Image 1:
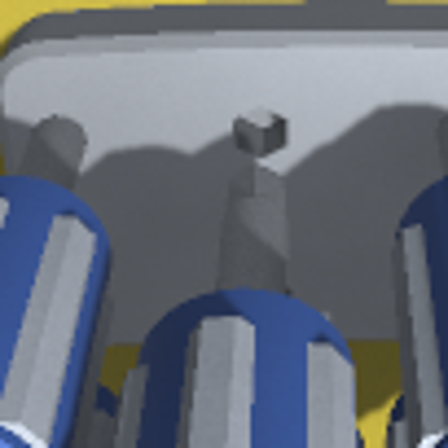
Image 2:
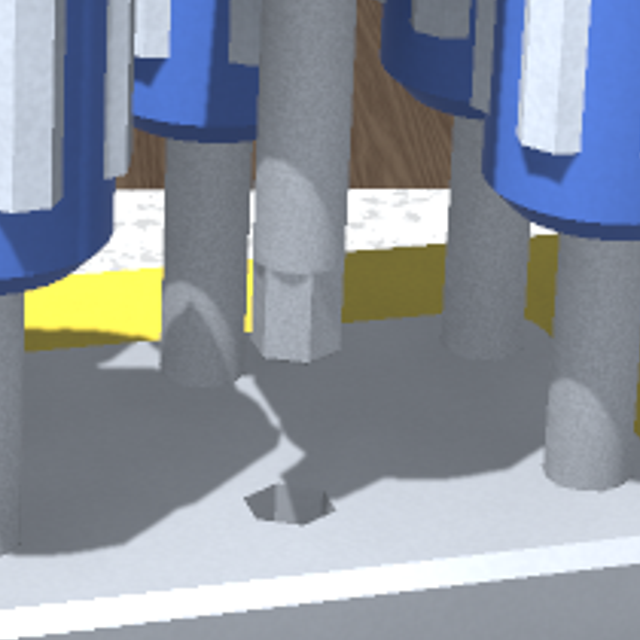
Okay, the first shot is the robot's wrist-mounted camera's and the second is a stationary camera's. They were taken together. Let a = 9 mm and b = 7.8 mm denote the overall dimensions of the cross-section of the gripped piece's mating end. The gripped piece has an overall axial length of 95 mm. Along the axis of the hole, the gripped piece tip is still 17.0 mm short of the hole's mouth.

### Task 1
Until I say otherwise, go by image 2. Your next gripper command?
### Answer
It's lined up and straight, so slide it straight in.

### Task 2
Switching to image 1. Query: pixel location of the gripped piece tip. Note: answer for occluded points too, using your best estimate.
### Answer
(257, 187)

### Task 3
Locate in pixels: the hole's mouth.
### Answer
(260, 132)

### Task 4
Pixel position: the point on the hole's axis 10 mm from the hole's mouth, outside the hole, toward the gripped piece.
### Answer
(258, 163)

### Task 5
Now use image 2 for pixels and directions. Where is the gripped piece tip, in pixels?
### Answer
(295, 349)

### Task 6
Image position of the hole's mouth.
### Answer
(289, 504)

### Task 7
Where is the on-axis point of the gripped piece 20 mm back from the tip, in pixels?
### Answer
(302, 160)

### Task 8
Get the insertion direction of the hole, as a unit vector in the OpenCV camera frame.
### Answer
[-0.07, 0.93, 0.36]

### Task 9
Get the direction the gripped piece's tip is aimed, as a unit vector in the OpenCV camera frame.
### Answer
[-0.07, 0.93, 0.36]

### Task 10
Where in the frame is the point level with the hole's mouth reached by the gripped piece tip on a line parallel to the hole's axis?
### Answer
(288, 504)

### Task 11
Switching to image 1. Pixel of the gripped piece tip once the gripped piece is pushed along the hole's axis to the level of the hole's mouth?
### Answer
(261, 133)
